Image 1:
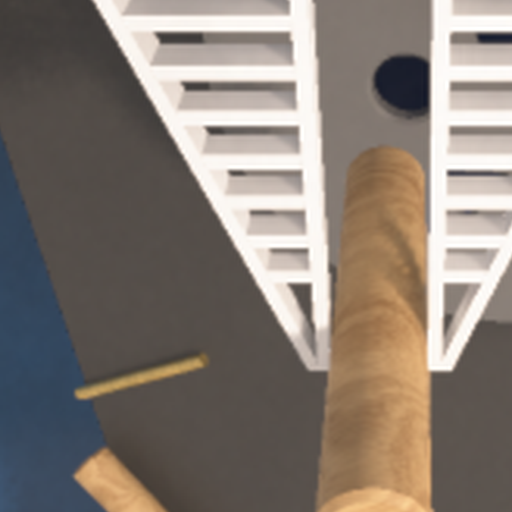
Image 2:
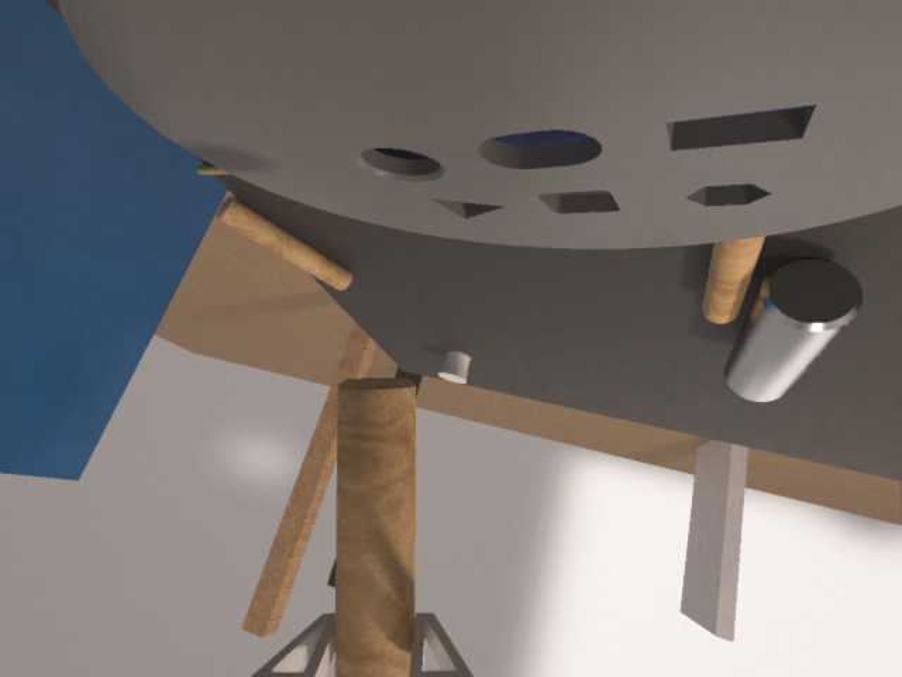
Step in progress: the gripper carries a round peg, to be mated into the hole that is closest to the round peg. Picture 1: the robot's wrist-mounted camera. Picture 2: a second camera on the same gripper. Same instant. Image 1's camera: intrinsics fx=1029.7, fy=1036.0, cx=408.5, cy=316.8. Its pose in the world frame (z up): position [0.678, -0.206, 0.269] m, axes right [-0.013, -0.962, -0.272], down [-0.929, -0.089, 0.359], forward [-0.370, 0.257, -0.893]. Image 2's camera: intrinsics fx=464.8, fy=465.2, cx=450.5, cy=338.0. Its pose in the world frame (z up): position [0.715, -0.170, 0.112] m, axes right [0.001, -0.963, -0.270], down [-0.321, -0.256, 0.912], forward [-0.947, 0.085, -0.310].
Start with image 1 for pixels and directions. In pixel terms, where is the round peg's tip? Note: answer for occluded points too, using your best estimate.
(385, 177)
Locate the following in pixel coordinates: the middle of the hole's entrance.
(406, 89)
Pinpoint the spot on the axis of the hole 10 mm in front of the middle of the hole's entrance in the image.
(401, 113)
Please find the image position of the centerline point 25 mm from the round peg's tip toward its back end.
(382, 260)
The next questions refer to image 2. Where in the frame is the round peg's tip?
(377, 379)
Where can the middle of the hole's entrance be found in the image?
(400, 166)
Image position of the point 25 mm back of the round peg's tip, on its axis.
(376, 519)
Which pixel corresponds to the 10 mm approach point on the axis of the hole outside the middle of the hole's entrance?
(395, 219)
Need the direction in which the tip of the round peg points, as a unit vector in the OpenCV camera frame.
[0.00, -1.00, 0.02]
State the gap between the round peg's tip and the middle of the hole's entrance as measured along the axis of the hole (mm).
40
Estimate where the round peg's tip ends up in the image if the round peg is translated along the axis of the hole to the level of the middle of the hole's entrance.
(399, 157)
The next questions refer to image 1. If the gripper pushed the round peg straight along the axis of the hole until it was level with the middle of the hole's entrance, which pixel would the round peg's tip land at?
(407, 70)
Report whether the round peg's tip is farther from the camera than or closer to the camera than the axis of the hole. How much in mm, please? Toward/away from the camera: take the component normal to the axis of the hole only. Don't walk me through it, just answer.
4 mm closer
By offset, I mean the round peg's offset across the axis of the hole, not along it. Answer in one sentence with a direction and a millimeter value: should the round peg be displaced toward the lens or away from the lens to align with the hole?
It should be displaced 4 mm away from the lens.
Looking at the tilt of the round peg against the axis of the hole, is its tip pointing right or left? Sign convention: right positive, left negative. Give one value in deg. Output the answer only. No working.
-5
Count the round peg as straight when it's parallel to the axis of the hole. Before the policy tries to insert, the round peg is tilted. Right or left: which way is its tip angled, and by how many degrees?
Left, 5 degrees
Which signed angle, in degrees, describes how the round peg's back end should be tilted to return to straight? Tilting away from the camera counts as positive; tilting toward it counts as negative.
+3°
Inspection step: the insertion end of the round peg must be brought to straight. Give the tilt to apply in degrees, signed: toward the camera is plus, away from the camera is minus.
3°
